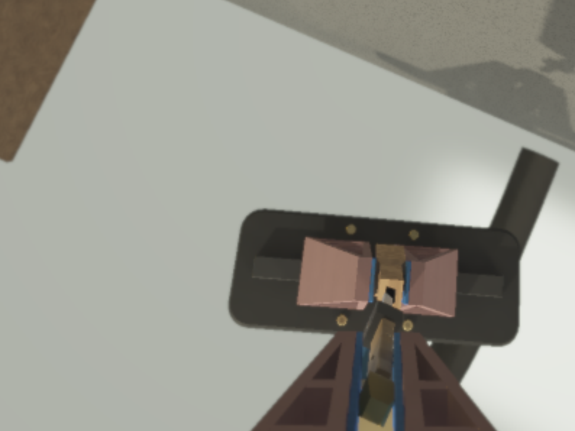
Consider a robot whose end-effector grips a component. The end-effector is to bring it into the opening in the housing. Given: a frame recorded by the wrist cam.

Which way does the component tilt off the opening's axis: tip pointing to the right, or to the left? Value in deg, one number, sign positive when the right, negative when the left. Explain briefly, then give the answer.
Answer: Tip at (385, 302)
50 mm back along its center line: (378, 377)
If it were straight, that would be at (388, 378)
The difference has a component of 9.7 px to the left
At about 4.35 px/mm, that's 9.7 / 4.35 = 2.2 mm
Its tail end leans asin(2.2 / 50) = 3° that way, so its tip points to the right
Answer: 3
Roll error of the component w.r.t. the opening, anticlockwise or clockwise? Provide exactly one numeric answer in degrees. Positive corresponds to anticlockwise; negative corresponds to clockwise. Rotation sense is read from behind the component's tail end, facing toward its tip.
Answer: -19
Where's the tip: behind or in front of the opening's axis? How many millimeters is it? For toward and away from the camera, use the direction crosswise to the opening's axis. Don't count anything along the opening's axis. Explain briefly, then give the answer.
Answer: Tip at (385, 302), opening at (390, 295)
Gap along the axis ≈ 8.7 mm
Pushed straight in, it lands at (385, 292)
Its miss has a component of 3.3 px toward the viewer
Scale that way ≈ 3.17 px/mm
Offset = 3.3 / 3.17 = 1.0 mm
Answer: In front, 1.0 mm
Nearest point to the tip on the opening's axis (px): (390, 305)
